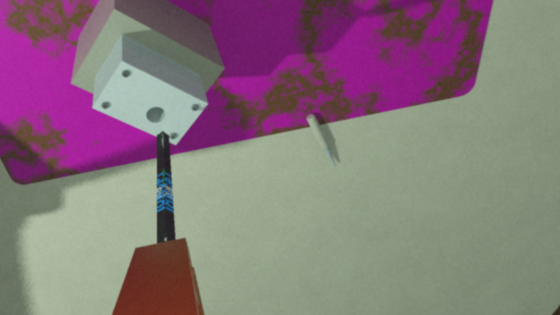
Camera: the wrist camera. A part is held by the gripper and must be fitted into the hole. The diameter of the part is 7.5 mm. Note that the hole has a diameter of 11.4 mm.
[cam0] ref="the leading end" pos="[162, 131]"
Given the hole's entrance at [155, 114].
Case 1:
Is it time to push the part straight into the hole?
Not yet. Tilt the part's back end 2 degrees right and 15 degrees to the far side, pivoting on its leading end. Move the part 2.8 mm left. Then push it straight in.
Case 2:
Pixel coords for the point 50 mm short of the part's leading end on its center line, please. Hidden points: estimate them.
[163, 173]
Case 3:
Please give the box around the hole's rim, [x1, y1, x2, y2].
[146, 106, 165, 122]
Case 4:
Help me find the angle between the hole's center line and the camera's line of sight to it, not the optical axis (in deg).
35 degrees
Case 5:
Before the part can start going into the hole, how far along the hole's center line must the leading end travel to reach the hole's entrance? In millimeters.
17.0 mm
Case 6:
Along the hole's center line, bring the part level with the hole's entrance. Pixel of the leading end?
[160, 113]
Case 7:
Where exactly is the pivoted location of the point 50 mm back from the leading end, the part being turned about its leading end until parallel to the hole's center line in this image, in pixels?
[170, 196]
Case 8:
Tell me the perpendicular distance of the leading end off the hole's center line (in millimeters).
2.8 mm
